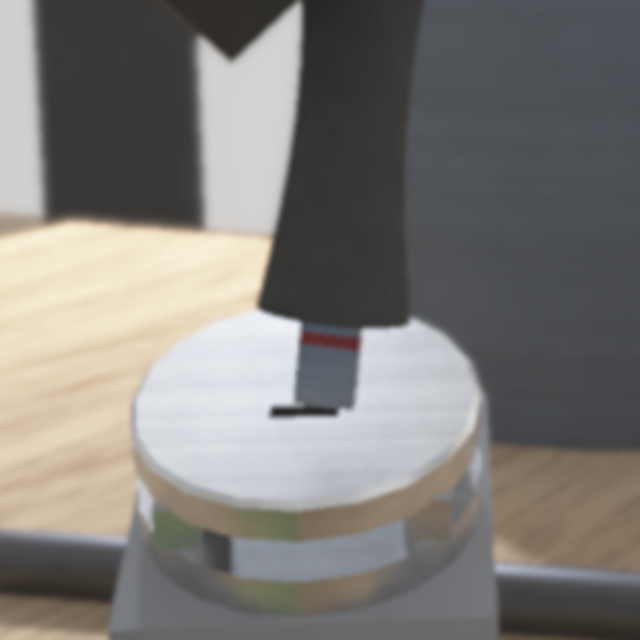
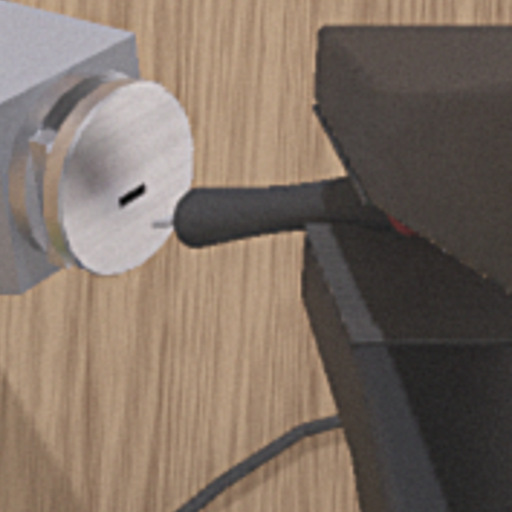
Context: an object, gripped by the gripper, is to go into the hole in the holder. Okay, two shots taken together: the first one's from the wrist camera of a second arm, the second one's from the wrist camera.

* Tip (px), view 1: (324, 405)
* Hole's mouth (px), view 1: (304, 411)
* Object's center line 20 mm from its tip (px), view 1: (354, 81)
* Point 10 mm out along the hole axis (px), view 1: (295, 274)
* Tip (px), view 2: (161, 221)
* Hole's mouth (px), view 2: (132, 195)
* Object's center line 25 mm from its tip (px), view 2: (344, 202)
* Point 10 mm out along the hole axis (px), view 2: (198, 219)
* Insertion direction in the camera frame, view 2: [-0.70, -0.26, 0.67]
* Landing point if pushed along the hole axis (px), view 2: (144, 215)
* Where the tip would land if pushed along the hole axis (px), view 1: (326, 441)

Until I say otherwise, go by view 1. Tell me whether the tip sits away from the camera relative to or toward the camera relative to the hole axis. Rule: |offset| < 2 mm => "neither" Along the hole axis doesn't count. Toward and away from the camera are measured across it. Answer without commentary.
Toward

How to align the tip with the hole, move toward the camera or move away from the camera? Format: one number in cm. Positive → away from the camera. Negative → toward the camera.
0.35

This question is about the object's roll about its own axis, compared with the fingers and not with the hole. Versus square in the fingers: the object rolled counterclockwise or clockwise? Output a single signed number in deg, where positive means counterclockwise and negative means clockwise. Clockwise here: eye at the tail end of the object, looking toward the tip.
-1

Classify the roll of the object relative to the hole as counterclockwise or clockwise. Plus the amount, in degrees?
Clockwise, 10°

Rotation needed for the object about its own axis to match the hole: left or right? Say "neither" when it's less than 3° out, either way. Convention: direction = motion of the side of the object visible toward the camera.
Right

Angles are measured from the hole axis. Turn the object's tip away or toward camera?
away

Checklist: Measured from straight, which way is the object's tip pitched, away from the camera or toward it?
The tip is pitched 19° toward the camera.
